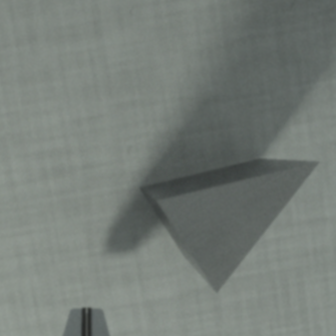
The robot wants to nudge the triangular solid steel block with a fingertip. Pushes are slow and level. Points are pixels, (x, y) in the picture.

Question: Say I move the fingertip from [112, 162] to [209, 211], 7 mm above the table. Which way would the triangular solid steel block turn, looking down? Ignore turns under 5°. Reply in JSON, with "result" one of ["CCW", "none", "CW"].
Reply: {"result": "CCW"}
